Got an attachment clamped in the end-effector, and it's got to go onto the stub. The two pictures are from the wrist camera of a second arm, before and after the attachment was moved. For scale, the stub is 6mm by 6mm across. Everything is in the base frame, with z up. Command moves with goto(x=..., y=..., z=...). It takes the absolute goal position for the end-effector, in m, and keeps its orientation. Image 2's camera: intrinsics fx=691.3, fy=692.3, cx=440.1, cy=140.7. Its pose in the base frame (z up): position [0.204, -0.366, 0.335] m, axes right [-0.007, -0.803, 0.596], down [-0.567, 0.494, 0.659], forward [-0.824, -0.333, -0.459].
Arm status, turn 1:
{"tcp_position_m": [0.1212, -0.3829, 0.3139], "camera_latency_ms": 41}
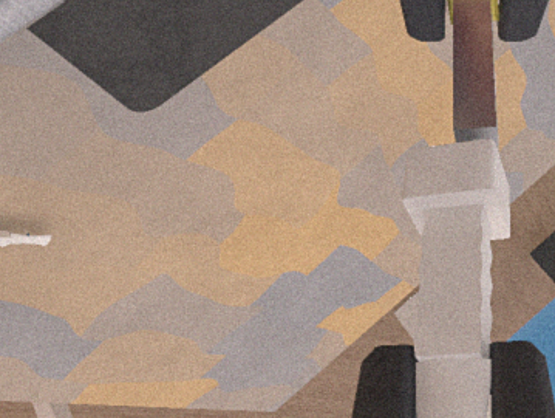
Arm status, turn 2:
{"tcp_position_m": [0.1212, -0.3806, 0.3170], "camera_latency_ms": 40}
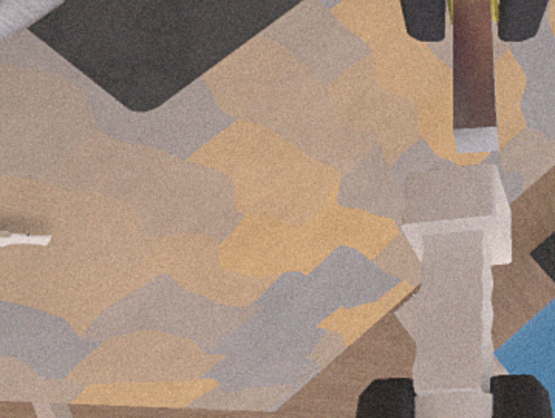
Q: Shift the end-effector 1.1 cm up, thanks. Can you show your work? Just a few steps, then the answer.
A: Now at [0.1212, -0.3806, 0.3170]
Move by [0.0000, 0.0000, 0.0110]
x: 0.1212 + 0.0000 = 0.1212
y: -0.3806 + 0.0000 = -0.3806
z: 0.3170 + 0.0110 = 0.3280
Final answer: goto(x=0.1212, y=-0.3806, z=0.3280)
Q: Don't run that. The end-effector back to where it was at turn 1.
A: goto(x=0.1212, y=-0.3829, z=0.3139)
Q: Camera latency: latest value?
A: 40 ms
